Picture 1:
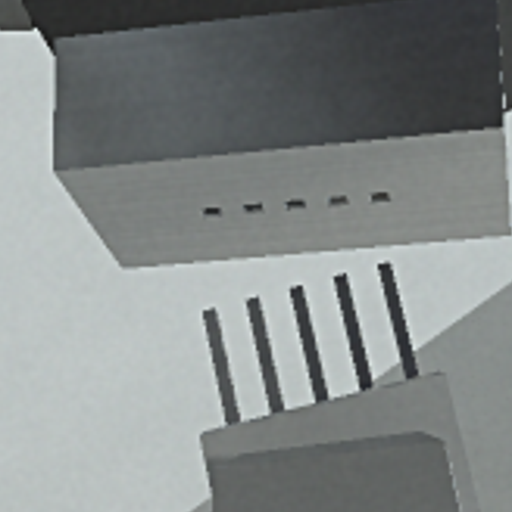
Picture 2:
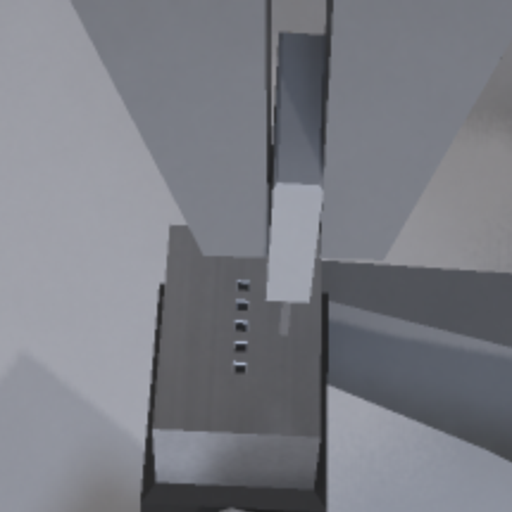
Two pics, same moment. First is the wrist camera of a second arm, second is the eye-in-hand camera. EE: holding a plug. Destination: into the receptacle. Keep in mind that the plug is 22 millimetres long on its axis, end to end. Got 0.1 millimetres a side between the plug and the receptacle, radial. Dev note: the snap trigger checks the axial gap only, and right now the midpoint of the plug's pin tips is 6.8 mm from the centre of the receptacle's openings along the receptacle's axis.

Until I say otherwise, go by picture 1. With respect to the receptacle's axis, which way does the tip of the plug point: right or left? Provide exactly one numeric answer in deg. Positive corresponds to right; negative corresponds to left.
-11
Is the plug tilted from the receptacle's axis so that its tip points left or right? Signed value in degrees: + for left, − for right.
11
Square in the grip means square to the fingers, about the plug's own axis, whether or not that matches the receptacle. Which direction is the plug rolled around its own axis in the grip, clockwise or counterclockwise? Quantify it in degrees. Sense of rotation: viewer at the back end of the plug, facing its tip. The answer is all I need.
0 deg
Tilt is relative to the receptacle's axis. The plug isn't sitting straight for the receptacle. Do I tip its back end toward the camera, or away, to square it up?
Away
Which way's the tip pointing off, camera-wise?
Away from the camera.
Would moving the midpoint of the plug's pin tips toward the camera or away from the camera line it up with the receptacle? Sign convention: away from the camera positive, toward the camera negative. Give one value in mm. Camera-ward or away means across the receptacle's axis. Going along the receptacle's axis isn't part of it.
4
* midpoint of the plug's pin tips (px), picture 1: x=296, y=288
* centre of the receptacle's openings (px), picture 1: x=294, y=205
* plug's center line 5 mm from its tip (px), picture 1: x=315, y=370
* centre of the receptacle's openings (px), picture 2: x=241, y=325
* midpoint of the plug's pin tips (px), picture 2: x=285, y=281
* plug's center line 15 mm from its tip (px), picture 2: x=294, y=173
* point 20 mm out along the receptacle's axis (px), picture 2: x=246, y=155
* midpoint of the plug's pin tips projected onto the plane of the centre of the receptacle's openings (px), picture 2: x=281, y=332
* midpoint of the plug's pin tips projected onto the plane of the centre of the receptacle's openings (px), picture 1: x=293, y=177
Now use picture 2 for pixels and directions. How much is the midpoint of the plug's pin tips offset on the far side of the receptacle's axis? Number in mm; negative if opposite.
-1
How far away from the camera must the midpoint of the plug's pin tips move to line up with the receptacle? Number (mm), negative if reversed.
1
